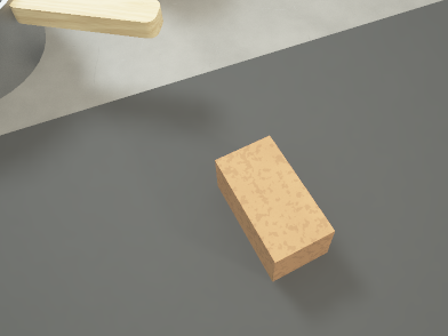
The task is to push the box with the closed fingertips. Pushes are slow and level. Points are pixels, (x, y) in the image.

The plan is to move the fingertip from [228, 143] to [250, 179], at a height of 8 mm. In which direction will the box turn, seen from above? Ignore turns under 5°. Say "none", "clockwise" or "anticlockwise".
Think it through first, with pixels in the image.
In the image, it goes mostly down.
The center of mass is at [271, 206]. Projected to the push's height, it's at [270, 211].
The push's line passes through the center of mass.
Pushing down, through the center of mass, slides it with almost no turn.
Answer: none
